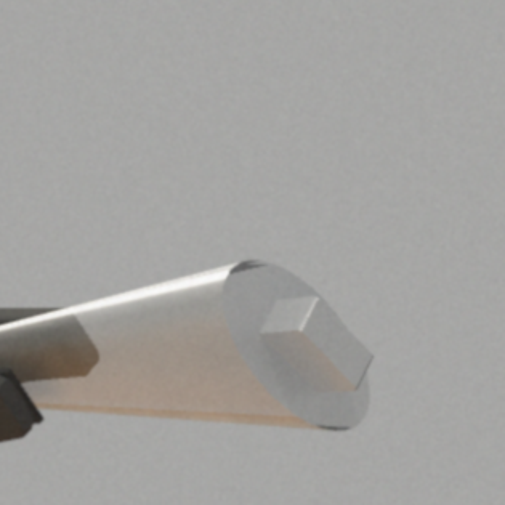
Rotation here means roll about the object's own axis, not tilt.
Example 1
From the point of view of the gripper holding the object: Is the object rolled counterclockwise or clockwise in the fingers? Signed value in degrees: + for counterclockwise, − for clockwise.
-15
